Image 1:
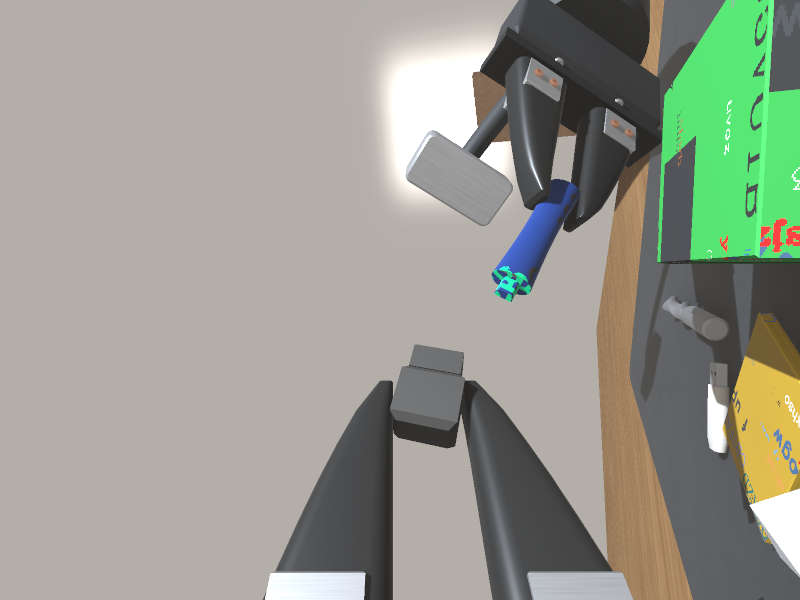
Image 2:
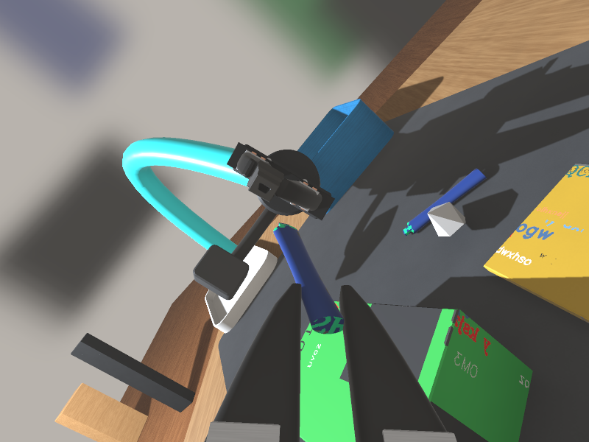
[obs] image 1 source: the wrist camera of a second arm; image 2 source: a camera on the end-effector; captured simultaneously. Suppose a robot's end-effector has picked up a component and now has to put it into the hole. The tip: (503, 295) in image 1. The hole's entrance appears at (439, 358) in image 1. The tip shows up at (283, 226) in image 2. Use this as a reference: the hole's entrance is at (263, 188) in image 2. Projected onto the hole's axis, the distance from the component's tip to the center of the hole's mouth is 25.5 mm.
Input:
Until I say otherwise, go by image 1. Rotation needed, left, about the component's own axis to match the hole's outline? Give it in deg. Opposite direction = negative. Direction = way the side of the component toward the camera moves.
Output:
11
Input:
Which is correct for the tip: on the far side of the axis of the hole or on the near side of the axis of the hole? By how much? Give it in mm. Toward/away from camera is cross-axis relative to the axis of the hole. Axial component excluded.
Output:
near side, 4.0 mm
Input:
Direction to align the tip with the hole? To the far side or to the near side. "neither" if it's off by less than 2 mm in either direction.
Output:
far side
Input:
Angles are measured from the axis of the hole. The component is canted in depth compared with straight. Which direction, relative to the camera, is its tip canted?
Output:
Toward the camera
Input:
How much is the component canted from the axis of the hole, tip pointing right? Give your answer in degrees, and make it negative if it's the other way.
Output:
-15
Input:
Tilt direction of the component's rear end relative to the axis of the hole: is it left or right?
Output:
right
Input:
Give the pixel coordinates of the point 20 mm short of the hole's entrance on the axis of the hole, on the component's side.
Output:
(450, 307)
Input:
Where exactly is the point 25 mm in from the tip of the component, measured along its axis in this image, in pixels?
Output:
(529, 250)
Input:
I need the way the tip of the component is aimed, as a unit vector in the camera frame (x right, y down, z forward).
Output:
[-0.50, 0.63, -0.60]
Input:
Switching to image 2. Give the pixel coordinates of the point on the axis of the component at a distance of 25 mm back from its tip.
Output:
(296, 253)
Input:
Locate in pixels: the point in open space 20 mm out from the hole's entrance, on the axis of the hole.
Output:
(260, 202)
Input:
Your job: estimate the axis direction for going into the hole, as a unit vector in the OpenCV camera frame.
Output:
[0.01, -0.43, 0.90]
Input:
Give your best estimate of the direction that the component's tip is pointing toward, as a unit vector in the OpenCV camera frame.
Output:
[-0.25, -0.49, 0.84]
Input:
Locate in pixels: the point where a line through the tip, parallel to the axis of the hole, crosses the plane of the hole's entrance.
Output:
(284, 206)
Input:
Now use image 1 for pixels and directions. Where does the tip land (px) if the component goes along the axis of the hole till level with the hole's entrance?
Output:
(495, 361)
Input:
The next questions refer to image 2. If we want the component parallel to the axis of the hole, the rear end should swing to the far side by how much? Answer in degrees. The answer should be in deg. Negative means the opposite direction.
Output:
-2
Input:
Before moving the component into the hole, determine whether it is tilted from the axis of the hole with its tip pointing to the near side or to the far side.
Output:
near side
